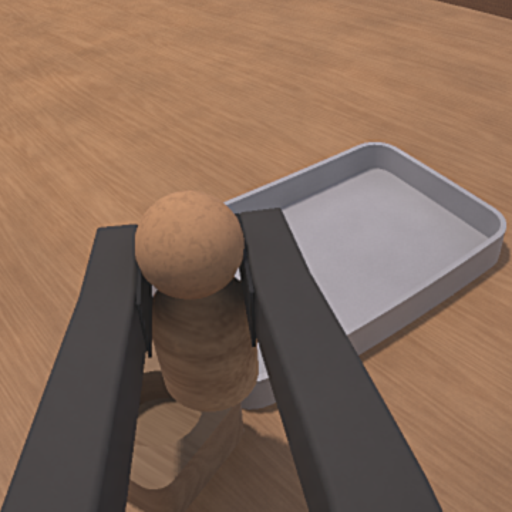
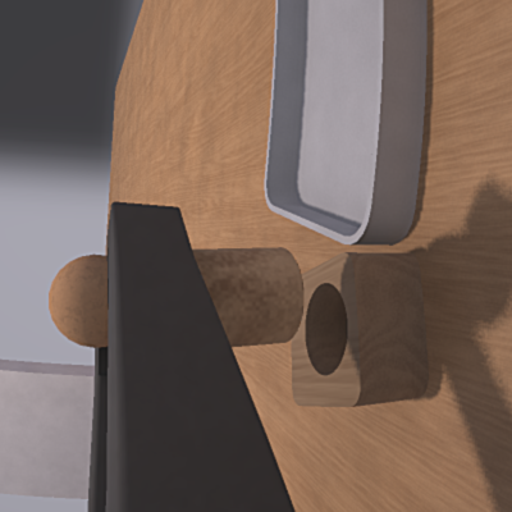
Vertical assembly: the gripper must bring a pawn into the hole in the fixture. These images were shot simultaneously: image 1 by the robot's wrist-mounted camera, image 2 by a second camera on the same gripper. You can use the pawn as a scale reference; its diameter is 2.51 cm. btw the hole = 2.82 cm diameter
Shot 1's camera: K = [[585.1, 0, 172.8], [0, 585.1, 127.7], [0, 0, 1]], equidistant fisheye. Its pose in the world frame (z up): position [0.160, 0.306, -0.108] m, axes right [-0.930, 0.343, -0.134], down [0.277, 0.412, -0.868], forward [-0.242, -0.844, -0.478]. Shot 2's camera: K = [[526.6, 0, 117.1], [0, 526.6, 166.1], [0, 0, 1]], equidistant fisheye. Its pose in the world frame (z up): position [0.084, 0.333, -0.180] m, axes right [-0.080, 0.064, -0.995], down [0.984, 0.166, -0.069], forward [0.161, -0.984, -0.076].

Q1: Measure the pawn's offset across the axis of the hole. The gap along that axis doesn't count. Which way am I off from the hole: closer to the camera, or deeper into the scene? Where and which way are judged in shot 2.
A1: Closer to the camera.
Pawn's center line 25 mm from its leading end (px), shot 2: [190, 299]
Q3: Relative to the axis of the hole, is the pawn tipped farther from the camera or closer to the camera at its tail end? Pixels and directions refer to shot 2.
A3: Closer
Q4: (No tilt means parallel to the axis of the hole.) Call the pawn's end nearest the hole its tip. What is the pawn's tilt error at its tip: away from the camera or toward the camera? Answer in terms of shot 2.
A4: The tip is off by 2.8° away from the camera.
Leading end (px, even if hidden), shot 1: [211, 372]
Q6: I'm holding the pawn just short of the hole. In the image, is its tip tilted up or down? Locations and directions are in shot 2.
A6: Up
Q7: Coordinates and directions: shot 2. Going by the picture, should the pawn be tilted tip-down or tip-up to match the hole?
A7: tip-down
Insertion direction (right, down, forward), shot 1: [0.13, 0.87, 0.48]
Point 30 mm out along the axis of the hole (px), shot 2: [230, 331]
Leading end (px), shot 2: [282, 295]
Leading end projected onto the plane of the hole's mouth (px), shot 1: [217, 414]
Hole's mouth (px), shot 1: [155, 406]
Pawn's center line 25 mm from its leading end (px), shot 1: [201, 315]
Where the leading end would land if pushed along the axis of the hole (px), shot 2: [351, 294]
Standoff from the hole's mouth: 21.0 mm
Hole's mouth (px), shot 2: [324, 329]
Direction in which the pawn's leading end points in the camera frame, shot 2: [0.99, 0.03, 0.14]
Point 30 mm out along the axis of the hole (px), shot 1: [137, 344]
